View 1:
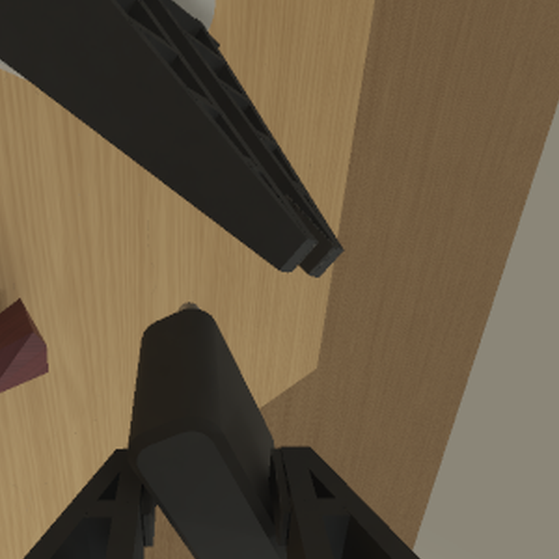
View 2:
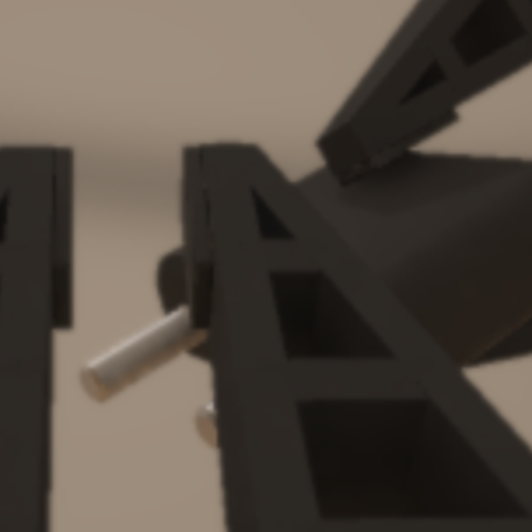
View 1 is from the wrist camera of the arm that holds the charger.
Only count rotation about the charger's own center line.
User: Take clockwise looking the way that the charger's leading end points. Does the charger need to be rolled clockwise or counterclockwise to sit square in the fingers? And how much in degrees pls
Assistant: 24.8 degrees clockwise
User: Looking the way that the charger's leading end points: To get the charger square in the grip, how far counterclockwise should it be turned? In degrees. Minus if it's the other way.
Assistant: -24.8
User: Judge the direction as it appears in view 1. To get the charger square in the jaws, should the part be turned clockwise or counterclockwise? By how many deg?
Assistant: 24.8 degrees clockwise
